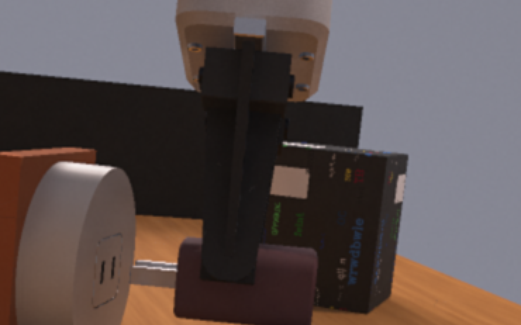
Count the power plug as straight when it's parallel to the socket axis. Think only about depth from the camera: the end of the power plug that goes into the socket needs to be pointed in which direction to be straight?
Away from the camera

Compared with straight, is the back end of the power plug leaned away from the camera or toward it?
Away from the camera

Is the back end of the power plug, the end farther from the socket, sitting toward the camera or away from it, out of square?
Away from it

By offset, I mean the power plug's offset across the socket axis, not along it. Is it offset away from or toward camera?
Toward

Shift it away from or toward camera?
Away

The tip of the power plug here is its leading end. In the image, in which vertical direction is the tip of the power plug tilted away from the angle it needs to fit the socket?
Down
